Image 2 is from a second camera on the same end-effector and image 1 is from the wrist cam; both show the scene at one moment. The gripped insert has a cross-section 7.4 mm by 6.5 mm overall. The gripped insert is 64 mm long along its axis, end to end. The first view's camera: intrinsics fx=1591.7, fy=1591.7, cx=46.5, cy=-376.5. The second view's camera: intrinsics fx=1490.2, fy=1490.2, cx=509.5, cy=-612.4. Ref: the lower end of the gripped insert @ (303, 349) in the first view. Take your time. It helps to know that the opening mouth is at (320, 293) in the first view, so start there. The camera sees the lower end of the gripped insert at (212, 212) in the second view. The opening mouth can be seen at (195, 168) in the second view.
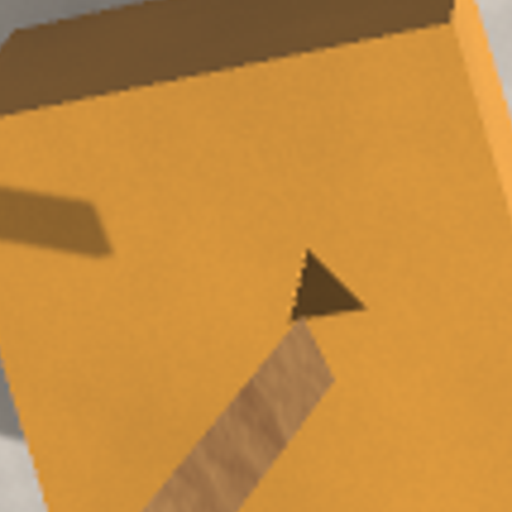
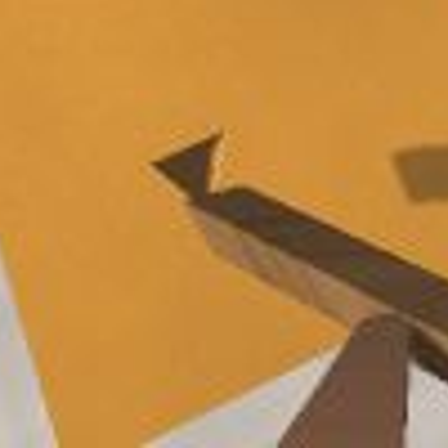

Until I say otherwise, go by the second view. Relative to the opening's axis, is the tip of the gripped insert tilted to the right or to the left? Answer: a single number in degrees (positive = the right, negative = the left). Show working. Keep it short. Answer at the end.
Tip at (212, 212)
30 mm back along its center line: (350, 282)
If it were straight, that would be at (247, 349)
The difference has a component of 118.6 px to the right
At about 10.9 px/mm, that's 118.6 / 10.9 = 10.9 mm
Its rear end leans asin(10.9 / 30) = 21° that way, so its tip points to the left
Answer: -21
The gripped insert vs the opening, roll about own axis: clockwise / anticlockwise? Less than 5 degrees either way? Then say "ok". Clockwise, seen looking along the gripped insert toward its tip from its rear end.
Clockwise
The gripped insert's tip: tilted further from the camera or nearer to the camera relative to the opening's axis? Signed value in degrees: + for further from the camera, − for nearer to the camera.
2
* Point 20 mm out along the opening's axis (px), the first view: (303, 389)
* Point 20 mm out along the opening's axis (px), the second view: (213, 242)
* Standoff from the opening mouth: 12.6 mm
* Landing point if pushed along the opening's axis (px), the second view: (201, 168)
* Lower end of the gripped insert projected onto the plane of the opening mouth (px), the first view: (314, 292)
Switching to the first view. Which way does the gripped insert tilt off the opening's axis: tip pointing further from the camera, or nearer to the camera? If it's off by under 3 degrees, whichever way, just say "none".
Nearer
